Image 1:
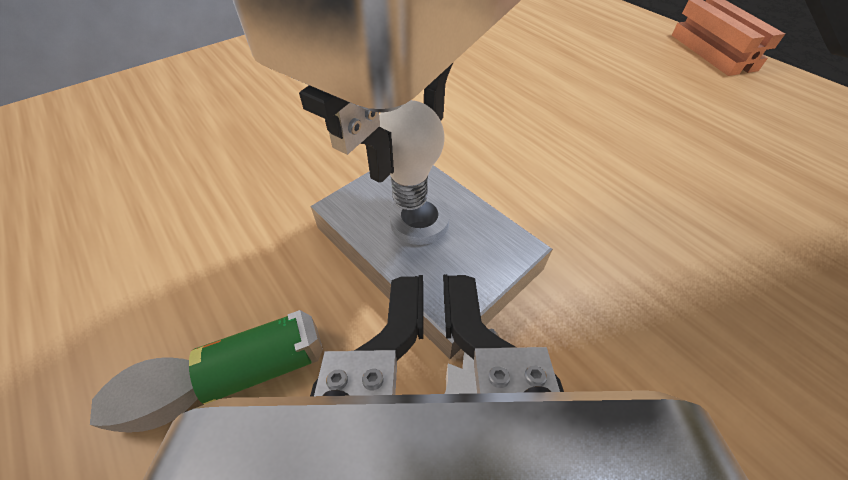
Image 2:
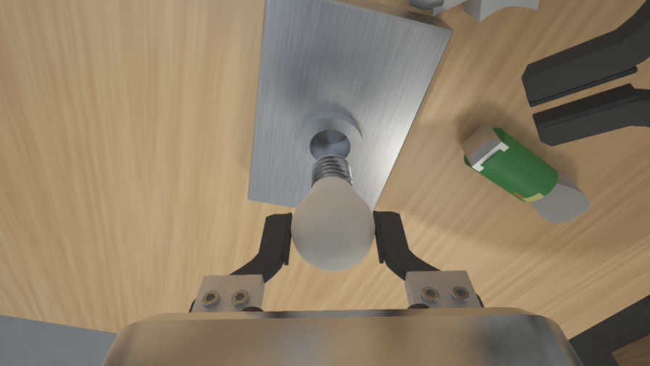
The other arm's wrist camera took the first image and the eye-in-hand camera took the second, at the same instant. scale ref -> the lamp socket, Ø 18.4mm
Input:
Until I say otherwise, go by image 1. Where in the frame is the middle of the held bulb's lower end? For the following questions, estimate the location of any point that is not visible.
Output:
(409, 197)
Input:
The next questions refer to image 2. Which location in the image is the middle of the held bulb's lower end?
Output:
(331, 168)
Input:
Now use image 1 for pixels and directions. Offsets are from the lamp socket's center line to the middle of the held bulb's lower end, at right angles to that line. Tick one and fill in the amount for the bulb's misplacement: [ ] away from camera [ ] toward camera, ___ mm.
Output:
Away from camera, 2 mm
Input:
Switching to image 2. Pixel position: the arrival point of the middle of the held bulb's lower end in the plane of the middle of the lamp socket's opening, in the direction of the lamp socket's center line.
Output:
(331, 156)
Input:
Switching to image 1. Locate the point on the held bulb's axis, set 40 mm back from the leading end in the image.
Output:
(408, 129)
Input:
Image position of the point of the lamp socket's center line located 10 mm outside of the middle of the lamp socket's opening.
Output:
(419, 199)
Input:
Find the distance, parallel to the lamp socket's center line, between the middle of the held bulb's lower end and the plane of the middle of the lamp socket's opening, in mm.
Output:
9 mm
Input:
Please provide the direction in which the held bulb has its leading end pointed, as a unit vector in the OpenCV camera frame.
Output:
[-0.01, 0.58, 0.81]
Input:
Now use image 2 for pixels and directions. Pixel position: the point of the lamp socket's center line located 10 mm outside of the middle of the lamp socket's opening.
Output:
(329, 160)
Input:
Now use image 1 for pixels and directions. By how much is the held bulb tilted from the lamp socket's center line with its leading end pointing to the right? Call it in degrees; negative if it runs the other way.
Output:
0
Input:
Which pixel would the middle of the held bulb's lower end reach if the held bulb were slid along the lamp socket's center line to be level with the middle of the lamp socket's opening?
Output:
(410, 210)
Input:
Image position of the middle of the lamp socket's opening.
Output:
(419, 213)
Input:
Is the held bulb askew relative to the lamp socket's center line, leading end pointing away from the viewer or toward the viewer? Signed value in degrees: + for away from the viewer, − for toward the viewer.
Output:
2
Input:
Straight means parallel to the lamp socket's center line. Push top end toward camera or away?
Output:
away
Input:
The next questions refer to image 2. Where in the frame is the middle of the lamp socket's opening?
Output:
(330, 147)
